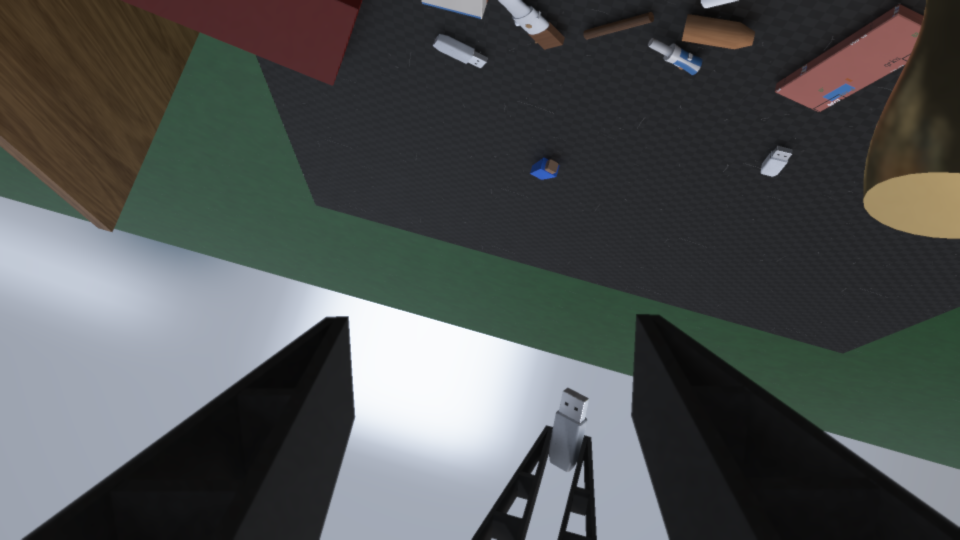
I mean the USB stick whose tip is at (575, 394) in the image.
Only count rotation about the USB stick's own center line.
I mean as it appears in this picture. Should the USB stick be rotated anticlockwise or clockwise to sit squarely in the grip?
Anticlockwise

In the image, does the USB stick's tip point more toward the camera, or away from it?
Toward

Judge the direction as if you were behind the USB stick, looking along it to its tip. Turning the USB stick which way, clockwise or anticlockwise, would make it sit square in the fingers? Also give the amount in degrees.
Clockwise, 22.6 degrees
